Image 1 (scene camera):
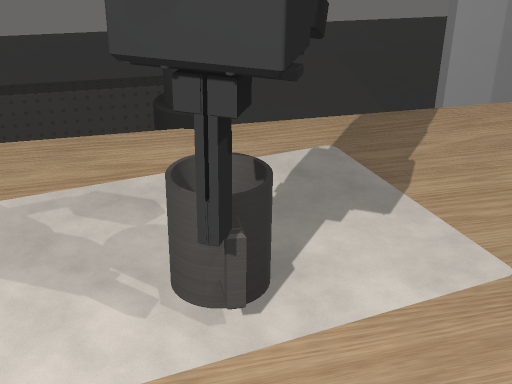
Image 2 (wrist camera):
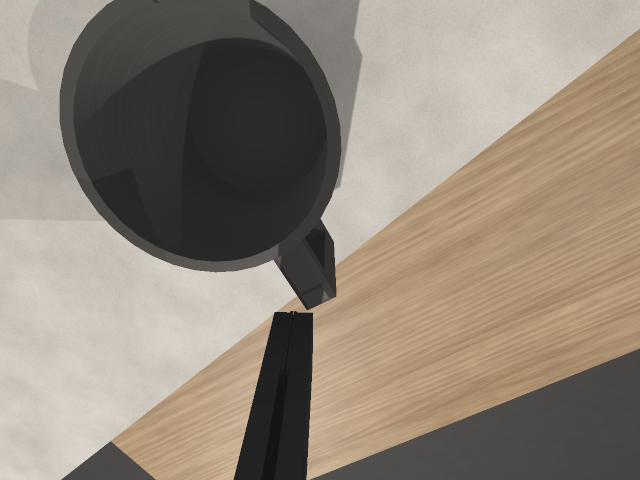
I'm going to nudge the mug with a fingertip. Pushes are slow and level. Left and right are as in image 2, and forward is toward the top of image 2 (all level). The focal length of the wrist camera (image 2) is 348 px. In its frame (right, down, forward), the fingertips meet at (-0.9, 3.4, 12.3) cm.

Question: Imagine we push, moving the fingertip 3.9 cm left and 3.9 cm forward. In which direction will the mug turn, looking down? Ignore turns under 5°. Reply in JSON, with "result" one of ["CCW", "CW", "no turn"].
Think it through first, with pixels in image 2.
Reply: The push goes from (294, 337) to (165, 233).
In image 2, it goes mostly left.
The center of mass is at (252, 146). Projected to the push's height, it's at (225, 163).
The push's line passes below the center of mass.
Pushing left, below the center of mass, turns it clockwise.
Answer: {"result": "CW"}
